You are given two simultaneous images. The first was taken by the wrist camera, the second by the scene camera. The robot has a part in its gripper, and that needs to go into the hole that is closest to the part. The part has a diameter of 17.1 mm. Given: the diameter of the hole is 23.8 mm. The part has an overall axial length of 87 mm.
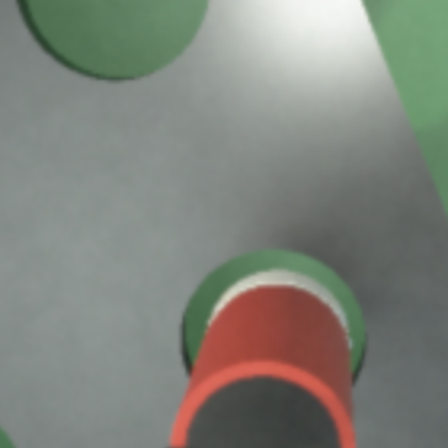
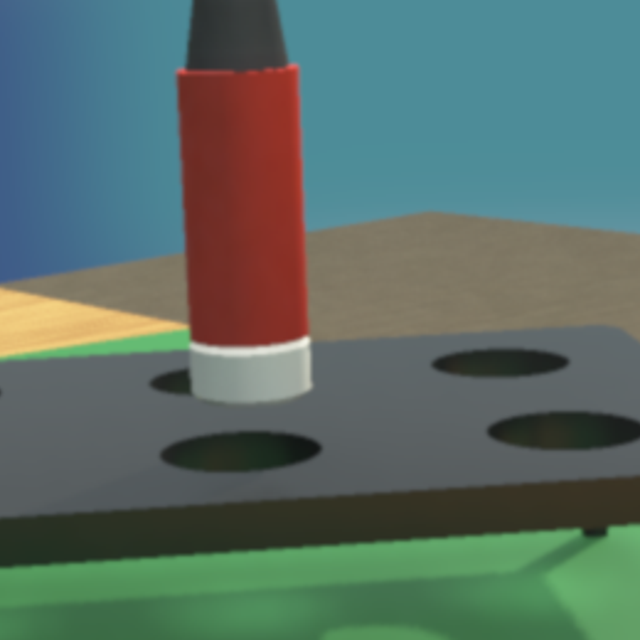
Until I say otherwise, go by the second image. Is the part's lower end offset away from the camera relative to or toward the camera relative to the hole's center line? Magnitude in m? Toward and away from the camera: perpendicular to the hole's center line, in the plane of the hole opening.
Toward, 0.002 m
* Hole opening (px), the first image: [273, 341]
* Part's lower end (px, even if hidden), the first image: [278, 338]
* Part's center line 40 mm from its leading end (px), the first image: [265, 431]
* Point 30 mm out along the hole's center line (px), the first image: [263, 404]
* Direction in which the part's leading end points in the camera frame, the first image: [0.01, -0.27, 0.96]
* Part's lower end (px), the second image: [251, 395]
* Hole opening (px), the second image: [240, 451]
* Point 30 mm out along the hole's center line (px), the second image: [231, 247]
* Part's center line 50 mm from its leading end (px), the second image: [236, 44]
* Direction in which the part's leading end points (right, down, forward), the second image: [0.04, 0.98, 0.20]
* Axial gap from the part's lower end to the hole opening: 0.009 m
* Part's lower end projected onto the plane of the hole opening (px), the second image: [254, 453]
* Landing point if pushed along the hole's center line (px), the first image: [281, 323]
